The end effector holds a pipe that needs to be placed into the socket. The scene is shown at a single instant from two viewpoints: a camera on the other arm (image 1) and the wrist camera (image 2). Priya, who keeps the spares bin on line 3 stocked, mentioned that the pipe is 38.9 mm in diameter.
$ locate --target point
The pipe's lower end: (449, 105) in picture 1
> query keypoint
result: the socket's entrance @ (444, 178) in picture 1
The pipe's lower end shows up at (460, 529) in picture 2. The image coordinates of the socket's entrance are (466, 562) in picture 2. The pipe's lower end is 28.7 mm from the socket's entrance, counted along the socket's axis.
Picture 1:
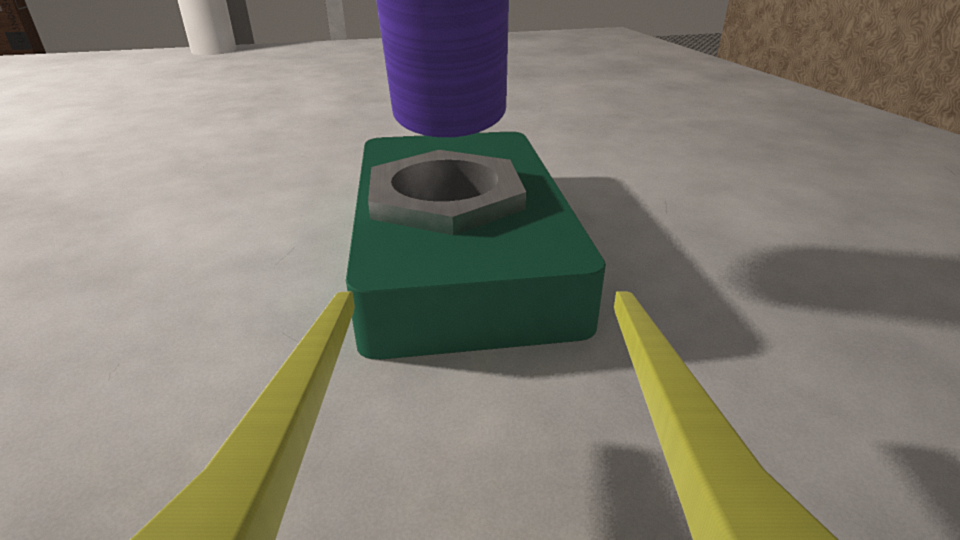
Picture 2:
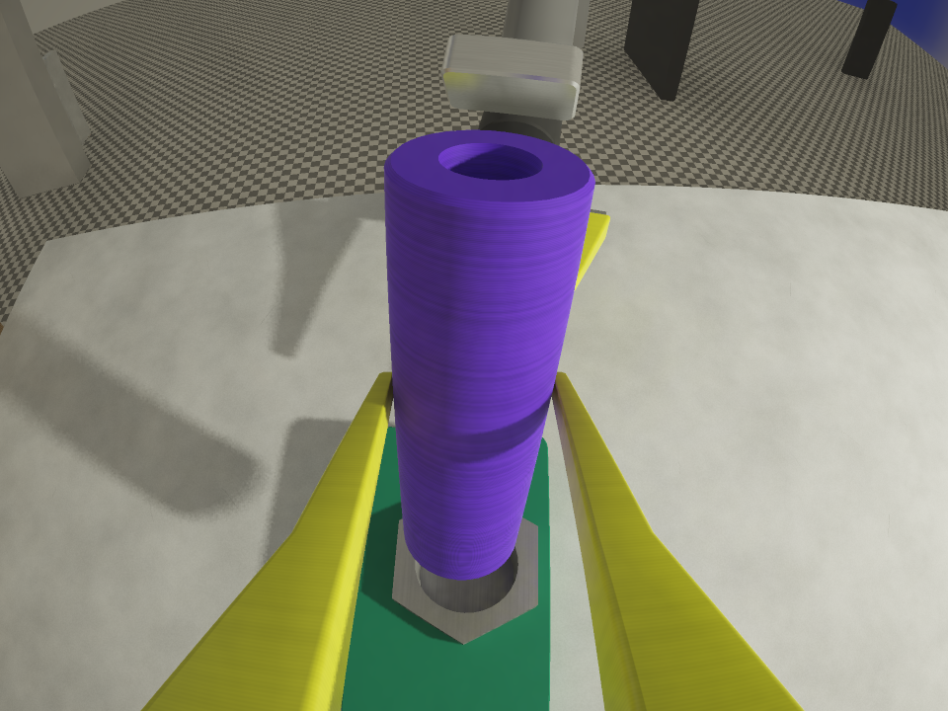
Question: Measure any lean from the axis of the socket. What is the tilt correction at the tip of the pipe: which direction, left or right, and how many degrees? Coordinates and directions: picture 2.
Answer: Right, 3°

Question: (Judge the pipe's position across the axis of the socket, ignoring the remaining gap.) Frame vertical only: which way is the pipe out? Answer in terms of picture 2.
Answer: Toward the top

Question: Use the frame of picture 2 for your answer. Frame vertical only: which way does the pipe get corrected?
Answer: Toward the bottom

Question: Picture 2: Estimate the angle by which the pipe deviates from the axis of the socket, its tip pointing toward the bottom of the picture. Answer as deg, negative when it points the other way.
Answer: 14

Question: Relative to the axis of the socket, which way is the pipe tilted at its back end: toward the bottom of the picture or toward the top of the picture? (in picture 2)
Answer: Up
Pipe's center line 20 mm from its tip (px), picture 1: (445, 48)
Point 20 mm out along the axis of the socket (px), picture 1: (442, 126)
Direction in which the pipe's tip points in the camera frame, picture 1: [0.01, 0.69, 0.73]
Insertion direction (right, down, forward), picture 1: [0.00, 0.85, 0.53]
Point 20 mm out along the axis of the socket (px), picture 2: (466, 550)
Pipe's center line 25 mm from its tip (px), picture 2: (463, 489)
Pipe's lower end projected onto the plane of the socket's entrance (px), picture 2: (461, 549)
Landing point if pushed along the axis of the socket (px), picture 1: (452, 184)
